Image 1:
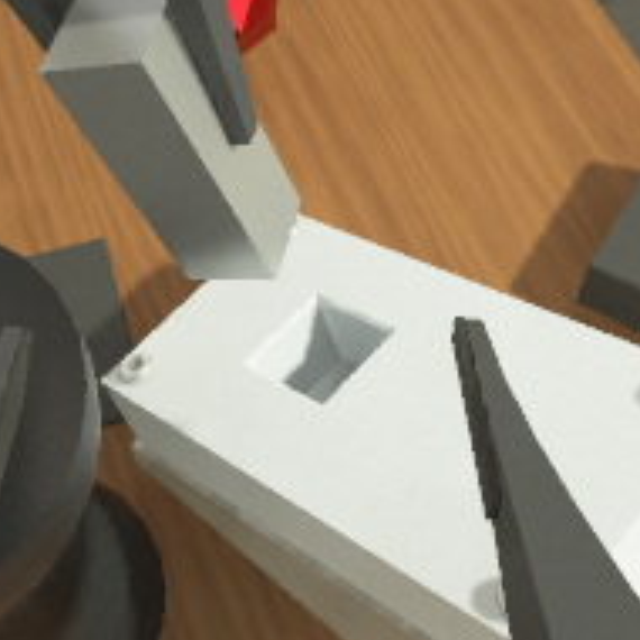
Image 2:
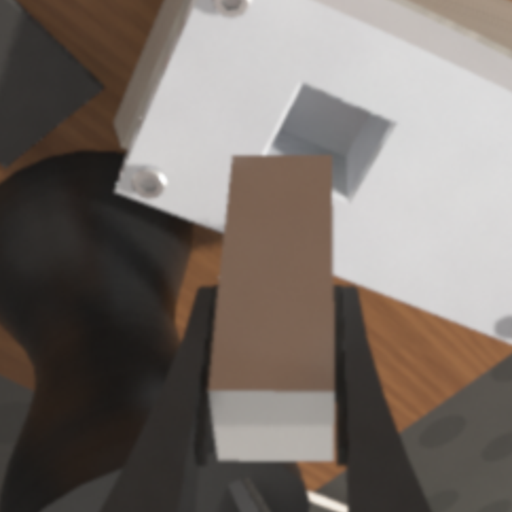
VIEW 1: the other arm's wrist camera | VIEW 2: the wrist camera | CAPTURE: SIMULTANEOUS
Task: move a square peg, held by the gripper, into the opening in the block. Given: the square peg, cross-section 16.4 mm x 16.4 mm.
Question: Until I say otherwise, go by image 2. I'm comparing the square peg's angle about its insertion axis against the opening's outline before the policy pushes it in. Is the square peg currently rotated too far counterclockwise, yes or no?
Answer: Yes.
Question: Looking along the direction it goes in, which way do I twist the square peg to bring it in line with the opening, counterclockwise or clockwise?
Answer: Twist it 25° clockwise.
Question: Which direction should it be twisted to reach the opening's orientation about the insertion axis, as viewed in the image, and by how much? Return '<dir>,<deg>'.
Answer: clockwise,25
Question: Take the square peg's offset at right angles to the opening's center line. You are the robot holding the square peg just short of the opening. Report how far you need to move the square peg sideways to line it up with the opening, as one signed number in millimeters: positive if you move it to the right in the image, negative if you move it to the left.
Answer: +7.6 mm
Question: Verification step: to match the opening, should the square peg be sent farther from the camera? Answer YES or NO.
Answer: YES
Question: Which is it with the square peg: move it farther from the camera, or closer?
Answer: Move it farther from the camera, 3.3 mm.
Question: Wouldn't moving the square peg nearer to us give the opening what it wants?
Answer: No
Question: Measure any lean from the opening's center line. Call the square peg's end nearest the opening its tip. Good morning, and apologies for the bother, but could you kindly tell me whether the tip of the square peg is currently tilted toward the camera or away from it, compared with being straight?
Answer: Toward
